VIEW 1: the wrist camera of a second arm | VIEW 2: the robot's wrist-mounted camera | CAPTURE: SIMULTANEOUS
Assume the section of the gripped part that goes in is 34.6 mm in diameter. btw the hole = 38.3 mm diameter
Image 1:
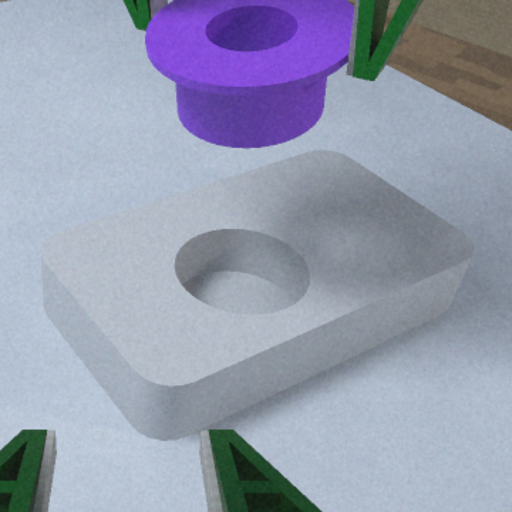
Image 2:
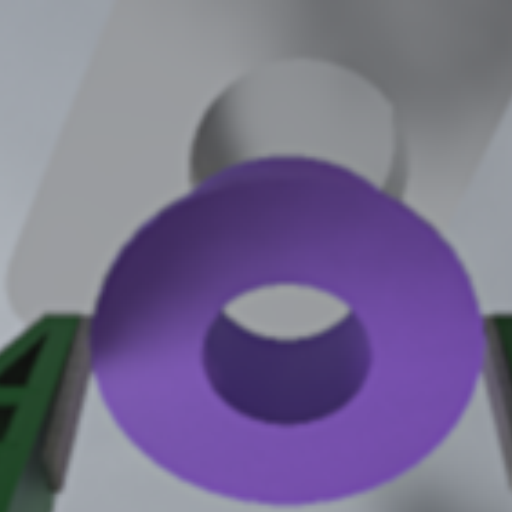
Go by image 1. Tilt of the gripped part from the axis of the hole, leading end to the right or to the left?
Right

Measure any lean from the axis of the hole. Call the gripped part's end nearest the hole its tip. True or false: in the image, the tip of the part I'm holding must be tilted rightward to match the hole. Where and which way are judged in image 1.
False

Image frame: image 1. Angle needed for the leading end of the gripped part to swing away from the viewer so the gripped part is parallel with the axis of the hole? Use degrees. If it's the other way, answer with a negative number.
-7

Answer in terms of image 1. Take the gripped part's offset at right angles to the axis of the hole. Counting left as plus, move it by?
-5 mm

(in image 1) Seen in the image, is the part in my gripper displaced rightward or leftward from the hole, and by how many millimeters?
Leftward, 5 mm
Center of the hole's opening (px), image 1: [242, 268]
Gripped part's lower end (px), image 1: [249, 104]
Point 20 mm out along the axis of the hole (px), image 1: [253, 209]
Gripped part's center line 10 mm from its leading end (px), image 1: [250, 65]
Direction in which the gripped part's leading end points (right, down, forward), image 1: [0.11, 0.64, 0.76]
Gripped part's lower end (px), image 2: [286, 274]
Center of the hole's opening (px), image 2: [299, 168]
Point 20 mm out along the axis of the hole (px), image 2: [309, 204]
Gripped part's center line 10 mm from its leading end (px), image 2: [286, 316]
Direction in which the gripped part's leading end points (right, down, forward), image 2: [0.00, -0.44, 0.90]
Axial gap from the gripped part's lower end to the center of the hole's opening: 48 mm
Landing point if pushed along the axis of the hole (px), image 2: [267, 171]
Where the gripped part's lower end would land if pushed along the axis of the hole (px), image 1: [224, 262]

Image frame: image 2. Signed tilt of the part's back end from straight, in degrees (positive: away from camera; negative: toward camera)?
+8°

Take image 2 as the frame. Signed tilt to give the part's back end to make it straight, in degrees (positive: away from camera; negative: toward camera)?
-8°
